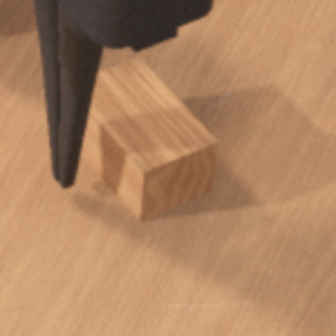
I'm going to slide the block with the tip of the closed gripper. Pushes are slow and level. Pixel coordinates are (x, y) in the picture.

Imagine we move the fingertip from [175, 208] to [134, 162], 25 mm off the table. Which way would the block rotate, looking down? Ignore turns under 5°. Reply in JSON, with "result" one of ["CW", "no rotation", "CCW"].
{"result": "CW"}
